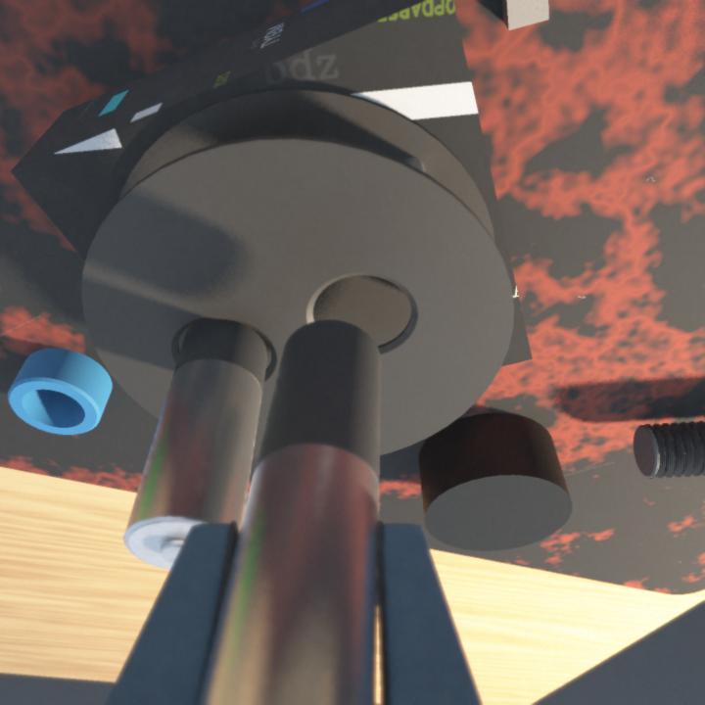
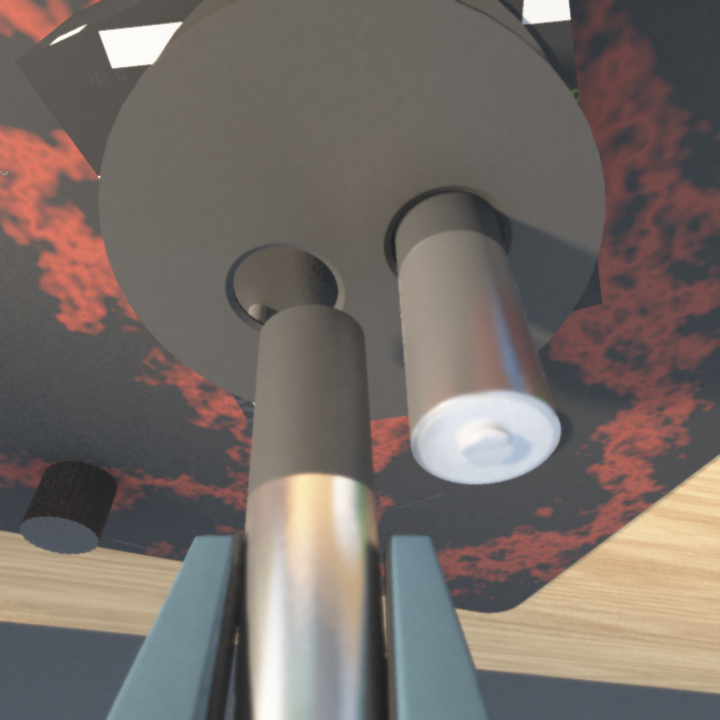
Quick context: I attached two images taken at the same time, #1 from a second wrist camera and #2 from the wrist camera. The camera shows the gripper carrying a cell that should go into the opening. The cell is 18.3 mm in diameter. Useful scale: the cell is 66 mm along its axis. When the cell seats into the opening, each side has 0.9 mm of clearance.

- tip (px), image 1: (331, 359)
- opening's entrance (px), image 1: (362, 317)
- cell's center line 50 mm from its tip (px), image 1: (299, 615)
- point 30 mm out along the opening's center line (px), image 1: (364, 435)
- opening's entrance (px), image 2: (285, 293)
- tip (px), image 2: (312, 339)
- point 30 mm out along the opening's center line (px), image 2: (267, 414)
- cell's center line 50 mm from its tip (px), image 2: (311, 648)
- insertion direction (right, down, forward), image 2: [0.00, -0.70, 0.72]
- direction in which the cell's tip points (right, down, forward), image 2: [-0.05, -0.78, 0.62]
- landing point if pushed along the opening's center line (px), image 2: (316, 295)
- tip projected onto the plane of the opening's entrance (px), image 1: (333, 316)
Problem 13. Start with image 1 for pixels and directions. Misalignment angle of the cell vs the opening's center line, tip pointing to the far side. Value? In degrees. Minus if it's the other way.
+7.5
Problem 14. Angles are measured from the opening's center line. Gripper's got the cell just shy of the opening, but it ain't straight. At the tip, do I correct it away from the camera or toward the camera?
Toward
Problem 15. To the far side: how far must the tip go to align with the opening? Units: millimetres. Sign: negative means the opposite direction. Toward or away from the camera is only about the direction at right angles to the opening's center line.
0
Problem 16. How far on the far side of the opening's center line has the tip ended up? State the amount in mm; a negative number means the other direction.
0
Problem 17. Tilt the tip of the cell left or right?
Left
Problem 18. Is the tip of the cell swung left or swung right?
It's swung right.
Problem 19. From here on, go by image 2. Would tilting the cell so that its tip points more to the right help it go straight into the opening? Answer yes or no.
yes
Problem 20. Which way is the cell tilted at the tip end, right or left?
Left
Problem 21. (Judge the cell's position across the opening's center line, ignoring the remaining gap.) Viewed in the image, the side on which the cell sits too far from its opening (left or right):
Right
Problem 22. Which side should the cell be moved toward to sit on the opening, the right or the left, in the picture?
left
